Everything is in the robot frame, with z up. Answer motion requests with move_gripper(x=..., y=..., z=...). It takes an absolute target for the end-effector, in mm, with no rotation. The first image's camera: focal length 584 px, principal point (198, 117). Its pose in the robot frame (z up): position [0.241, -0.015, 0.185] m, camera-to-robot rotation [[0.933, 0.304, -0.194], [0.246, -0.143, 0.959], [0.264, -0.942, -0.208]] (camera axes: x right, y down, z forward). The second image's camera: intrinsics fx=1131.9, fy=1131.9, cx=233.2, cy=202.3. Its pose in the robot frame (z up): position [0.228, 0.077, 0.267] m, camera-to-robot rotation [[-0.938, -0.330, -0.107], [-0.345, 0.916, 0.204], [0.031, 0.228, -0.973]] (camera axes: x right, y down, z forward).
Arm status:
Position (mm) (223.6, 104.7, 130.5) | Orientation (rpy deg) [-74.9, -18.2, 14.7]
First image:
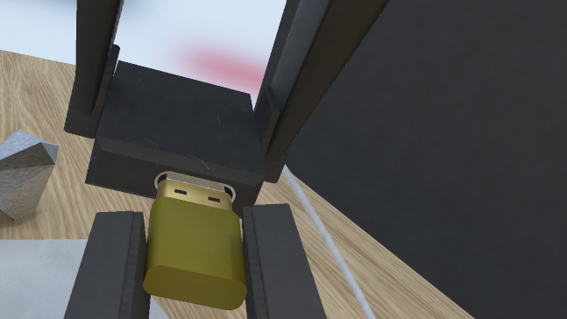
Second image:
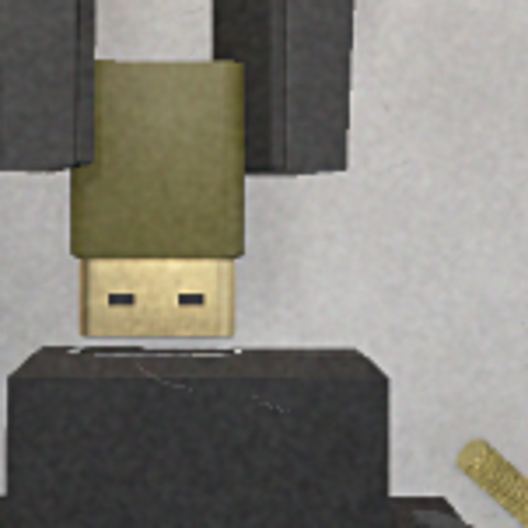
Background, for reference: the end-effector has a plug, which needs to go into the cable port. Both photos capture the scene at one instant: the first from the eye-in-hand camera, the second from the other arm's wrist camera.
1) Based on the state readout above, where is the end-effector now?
(223.6, 104.7, 130.5)
